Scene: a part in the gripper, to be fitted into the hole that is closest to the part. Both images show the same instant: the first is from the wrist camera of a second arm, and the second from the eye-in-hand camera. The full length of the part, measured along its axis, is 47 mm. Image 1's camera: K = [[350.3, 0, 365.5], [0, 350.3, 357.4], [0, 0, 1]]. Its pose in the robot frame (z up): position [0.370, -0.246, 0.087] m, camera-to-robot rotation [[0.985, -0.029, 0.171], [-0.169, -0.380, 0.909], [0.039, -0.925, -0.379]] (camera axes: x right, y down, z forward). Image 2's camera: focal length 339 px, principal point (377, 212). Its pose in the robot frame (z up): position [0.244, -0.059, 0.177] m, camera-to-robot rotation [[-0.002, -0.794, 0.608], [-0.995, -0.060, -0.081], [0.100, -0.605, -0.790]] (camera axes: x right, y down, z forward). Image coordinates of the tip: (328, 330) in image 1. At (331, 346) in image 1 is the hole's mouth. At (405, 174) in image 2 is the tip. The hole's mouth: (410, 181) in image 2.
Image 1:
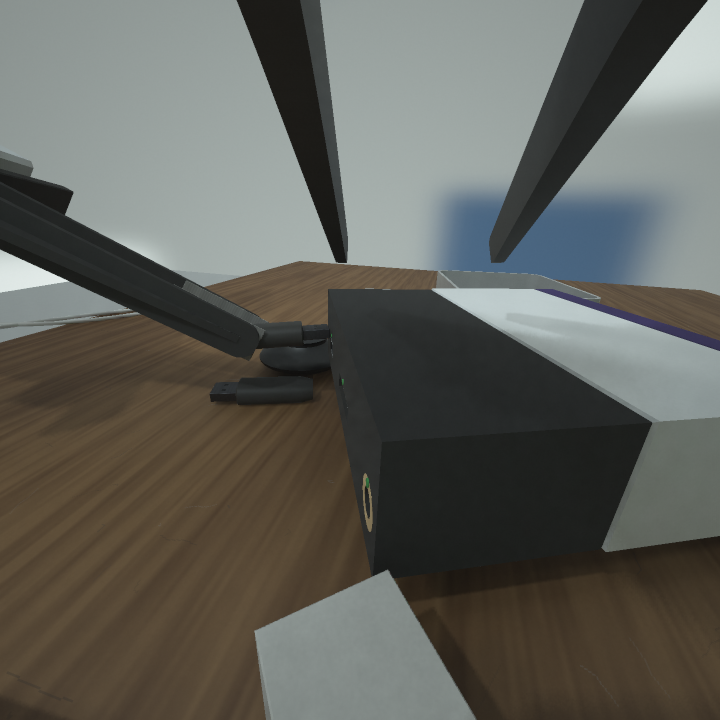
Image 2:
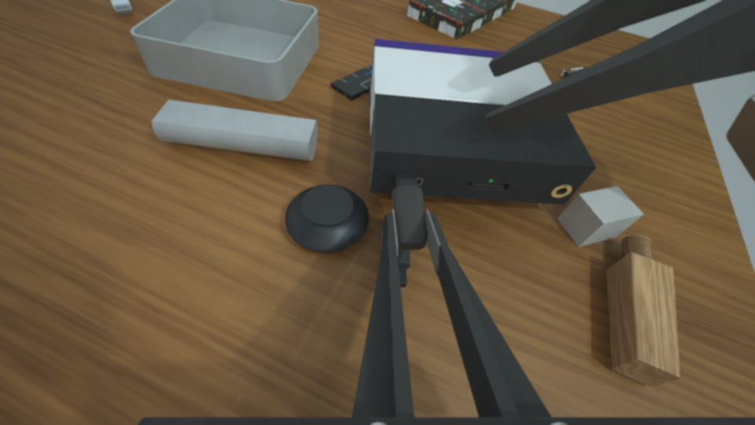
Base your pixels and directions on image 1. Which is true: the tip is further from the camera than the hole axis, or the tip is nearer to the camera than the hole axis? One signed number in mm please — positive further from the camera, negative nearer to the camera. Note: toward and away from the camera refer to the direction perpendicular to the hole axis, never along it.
2.3
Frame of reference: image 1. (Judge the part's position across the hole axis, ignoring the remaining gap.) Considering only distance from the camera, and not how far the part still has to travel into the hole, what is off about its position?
It is too far from the camera
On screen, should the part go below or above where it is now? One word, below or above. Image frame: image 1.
below
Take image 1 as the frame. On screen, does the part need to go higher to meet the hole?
No
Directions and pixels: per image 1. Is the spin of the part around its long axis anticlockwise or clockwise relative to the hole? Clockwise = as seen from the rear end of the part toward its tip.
anticlockwise
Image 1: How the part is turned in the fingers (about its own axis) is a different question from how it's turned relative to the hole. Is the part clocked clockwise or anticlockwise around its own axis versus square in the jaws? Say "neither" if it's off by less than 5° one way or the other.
neither
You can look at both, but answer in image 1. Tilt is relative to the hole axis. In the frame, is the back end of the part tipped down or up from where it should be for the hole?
down
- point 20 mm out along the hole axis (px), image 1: (287, 347)
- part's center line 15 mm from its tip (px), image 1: (296, 333)
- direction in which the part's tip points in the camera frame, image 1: [0.98, -0.09, 0.18]
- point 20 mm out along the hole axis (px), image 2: (413, 207)
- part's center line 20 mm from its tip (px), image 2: (407, 202)
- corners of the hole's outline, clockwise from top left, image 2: (401, 177), (421, 179), (420, 184), (400, 183)
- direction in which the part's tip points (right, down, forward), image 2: [-0.03, -0.82, 0.57]
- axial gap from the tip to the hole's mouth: 1.0 mm
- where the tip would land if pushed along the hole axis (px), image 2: (405, 173)
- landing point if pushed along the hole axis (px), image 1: (330, 330)
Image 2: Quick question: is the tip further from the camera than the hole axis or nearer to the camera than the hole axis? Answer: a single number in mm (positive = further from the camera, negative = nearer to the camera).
-7.0
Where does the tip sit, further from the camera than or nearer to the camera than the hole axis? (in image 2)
nearer
